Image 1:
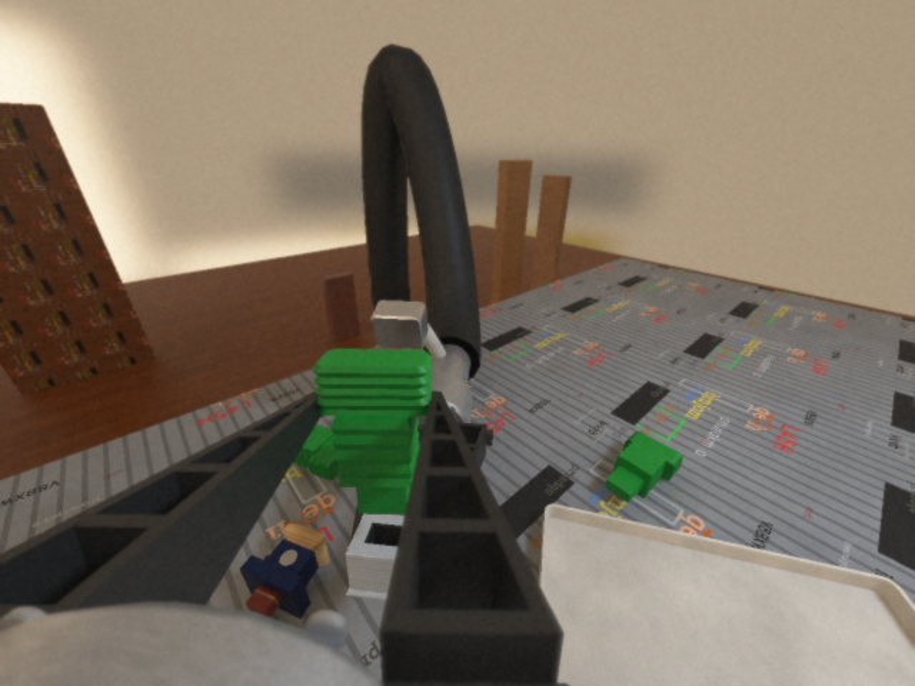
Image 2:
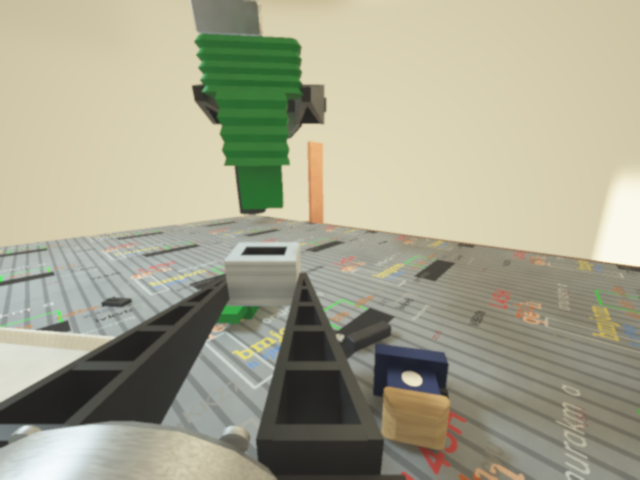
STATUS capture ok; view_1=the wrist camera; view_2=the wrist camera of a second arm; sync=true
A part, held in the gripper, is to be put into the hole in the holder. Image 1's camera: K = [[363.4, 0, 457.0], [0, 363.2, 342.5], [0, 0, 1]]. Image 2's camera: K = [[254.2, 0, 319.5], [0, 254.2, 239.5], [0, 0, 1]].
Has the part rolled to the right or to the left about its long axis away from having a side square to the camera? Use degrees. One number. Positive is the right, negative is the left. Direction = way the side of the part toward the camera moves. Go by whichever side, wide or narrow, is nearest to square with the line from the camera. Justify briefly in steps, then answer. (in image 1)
Across its tip, its midline runs from [362, 506] to [407, 506]
Square to the camera, that would run from [361, 510] to [407, 502]
So it's rolled about 14° to the left
Answer: -14
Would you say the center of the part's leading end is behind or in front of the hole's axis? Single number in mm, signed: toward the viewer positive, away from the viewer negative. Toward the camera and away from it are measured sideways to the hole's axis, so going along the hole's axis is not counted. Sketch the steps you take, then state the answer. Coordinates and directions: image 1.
Image 1: tip at [384, 506], hole at [391, 535]
Image 2: tip at [263, 206], hole at [264, 250]
Let g be the gap along the axis, d the offset away from image 1's camera, and s the offset to the right in image 1
s ≈ -2.2 mm
In image 1 it looks 12.2 mm out along the axis: 0.68 g + 0.74 d + 0.01 s = 12.2
In image 2 it looks 24.2 mm out along the axis: 0.92 g - 0.39 d - 0.05 s = 24.2
Solving: g = 23.9 mm, d = -5.4 mm
Answer: 5.4
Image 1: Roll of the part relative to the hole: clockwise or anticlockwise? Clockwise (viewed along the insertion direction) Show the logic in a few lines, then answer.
Across its tip, its midline runs from [362, 506] to [407, 506]
Matched to the hole, that would run from [363, 504] to [406, 508]
So it's rolled about 7° anticlockwise
Answer: anticlockwise
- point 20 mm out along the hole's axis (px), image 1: [389, 503]
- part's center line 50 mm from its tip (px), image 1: [378, 411]
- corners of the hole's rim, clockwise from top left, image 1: [373, 524], [416, 528], [411, 546], [366, 541]
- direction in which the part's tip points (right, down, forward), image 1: [-0.01, 0.94, 0.34]
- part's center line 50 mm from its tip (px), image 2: [255, 104]
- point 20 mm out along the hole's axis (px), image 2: [261, 216]
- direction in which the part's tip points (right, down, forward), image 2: [0.00, 0.93, 0.38]
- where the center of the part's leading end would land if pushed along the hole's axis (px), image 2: [267, 246]
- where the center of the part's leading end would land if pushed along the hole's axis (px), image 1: [387, 544]
